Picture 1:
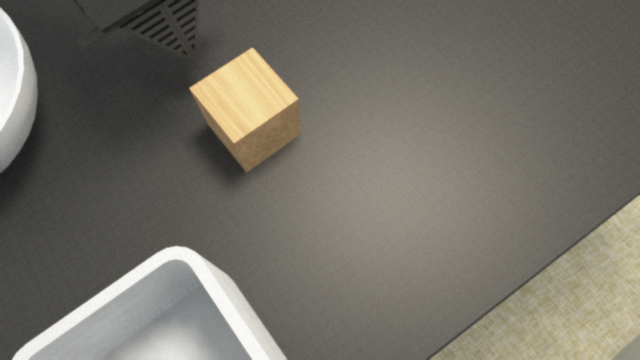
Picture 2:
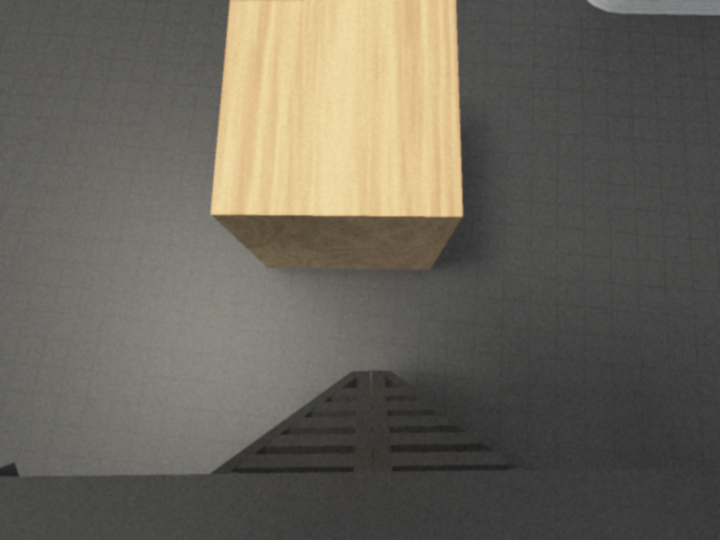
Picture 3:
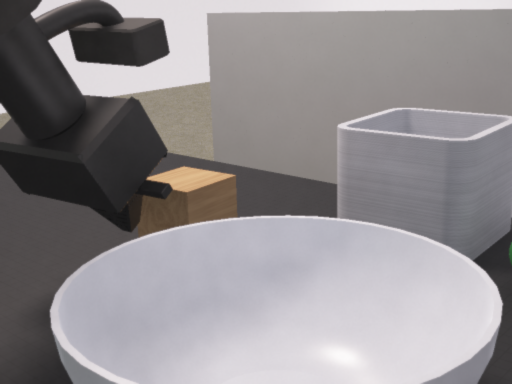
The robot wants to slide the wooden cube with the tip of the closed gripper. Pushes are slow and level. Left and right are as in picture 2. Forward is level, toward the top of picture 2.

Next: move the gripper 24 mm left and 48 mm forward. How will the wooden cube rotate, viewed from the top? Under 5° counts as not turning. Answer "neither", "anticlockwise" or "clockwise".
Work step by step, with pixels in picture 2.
The push goes from (371, 389) to (276, 199).
In picture 2, it goes mostly up.
The center of mass is at (345, 156). Projected to the push's height, it's at (343, 140).
The push's line passes left of the center of mass.
Pushing up, left of the center of mass, turns it clockwise.
Answer: clockwise
